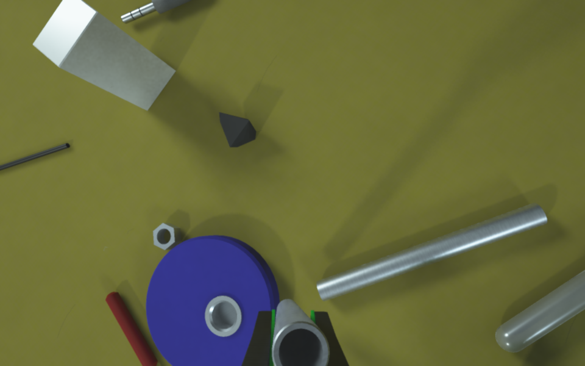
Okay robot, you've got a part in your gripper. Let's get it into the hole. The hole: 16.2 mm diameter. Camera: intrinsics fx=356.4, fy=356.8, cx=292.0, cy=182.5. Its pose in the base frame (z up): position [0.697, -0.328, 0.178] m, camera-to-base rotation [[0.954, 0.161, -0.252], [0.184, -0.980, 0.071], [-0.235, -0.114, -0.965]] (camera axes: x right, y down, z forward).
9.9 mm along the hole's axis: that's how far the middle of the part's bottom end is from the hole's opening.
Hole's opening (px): (222, 316)
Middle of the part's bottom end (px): (287, 310)
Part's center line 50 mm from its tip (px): (290, 318)
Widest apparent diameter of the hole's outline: 27 px
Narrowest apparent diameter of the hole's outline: 24 px
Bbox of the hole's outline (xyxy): [211, 302, 235, 329]
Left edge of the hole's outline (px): (210, 315)
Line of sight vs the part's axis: 3.9°
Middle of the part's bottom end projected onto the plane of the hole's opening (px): (291, 306)
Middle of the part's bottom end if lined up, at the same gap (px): (215, 320)

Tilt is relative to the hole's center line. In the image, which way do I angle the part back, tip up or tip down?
Tip up

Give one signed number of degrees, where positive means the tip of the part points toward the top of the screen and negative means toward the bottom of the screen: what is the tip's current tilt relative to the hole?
-9.2

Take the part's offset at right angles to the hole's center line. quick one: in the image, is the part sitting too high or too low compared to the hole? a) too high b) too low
a

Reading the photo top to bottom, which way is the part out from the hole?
Toward the top

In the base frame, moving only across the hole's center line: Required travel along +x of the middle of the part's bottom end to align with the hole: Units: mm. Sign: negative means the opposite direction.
-41.5

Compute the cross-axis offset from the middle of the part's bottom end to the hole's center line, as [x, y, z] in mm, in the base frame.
[-41.5, -16.0, 0.0]

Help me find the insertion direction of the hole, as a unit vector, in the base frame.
[0.00, 0.00, -1.00]

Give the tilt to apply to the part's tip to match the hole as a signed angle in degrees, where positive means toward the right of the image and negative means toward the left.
+15.4°

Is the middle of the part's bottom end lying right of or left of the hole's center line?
Right
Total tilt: 18.1°
